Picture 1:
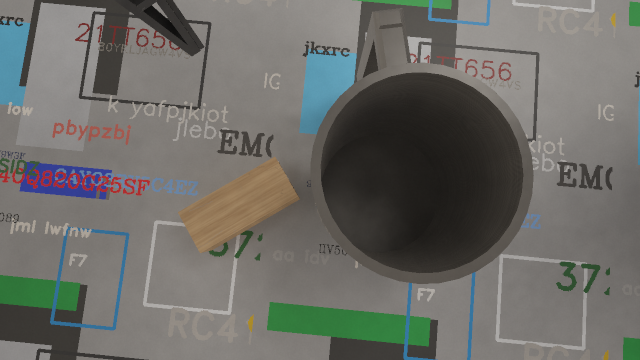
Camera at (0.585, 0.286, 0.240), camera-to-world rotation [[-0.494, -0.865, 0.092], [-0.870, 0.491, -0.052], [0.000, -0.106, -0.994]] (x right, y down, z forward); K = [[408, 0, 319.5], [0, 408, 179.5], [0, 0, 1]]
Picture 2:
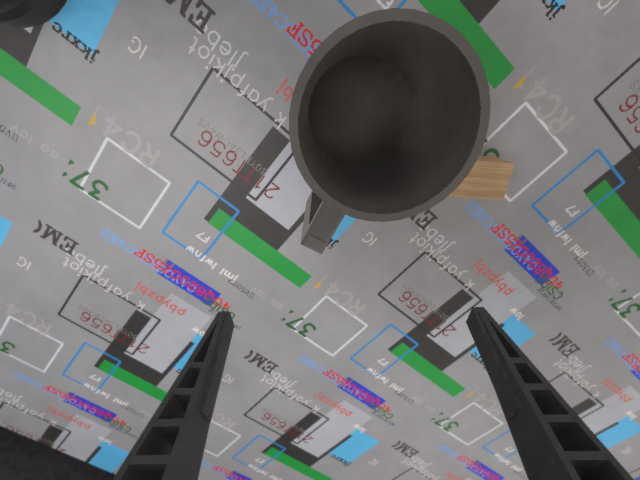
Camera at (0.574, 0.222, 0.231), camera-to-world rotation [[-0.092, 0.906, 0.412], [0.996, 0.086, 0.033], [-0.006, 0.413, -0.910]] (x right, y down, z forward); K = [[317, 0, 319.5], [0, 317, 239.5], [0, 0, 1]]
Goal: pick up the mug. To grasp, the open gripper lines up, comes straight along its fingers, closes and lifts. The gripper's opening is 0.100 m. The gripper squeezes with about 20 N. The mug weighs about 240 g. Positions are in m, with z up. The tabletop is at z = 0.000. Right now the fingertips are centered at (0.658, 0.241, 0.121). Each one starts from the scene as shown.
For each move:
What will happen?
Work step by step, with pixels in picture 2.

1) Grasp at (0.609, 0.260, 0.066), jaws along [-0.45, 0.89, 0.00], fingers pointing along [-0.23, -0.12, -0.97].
Open fingertips: (301, 209) and (486, 140)
Their height above the table: 0.066 m
Way in: a finger hits the mug at (305, 244).
Answer: A finger hits the mug on the way in.

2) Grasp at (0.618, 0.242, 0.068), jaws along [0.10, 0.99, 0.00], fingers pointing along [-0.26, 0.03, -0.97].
Open fingertips: (259, 171) and (443, 207)
Their height above the table: 0.068 m
Way in: clear.
The fingers overlap it by 0.029 m from their tips.
Width at the pads: 0.040 m
Once gripped, the pads press on it head-on.
Weight: about 240 g
Center of mass: (362, 129)
The pads can hold that.
Answer: It's held firmly, and lifts cleanly.

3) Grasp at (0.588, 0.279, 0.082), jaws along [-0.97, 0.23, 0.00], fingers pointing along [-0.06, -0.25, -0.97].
Open fingertips: (399, 238) and (506, 15)
Their height above the table: 0.082 m
Way in: clear.
The fingers overlap it by 0.022 m from their tips.
They meet a corner or a slope.
That's too steep for friction to hold.
Answer: It slips out as the fingers close.

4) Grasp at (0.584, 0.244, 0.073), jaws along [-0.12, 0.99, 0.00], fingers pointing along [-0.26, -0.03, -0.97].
Open fingertips: (260, 126) and (474, 120)
Their height above the table: 0.073 m
Way in: clear.
The fingers overlap it by 0.033 m from their tips.
Width at the pads: 0.075 m
Once gripped, the pads press on it head-on.
Weight: about 240 g
Center of mass: (362, 129)
The pads can hold that.
Answer: It's held firmly, and lifts cleanly.

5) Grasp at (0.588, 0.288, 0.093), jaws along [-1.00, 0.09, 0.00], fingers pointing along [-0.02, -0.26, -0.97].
Open fingertips: (436, 253) and (528, 5)
Their height above the table: 0.093 m
Way in: clear.
The fingers overlap it by 0.008 m from their tips.
They meet a corner or a slope.
That's too steep for friction to hold.
Answer: It slips out as the fingers close.

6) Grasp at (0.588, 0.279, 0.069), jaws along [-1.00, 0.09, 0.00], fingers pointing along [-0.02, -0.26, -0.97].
Open fingertips: (406, 231) and (474, 17)
Their height above the table: 0.069 m
Way in: clear.
The fingers overlap it by 0.035 m from their tips.
They meet a corner or a slope.
That's too steep for friction to hold.
Answer: It slips out as the fingers close.
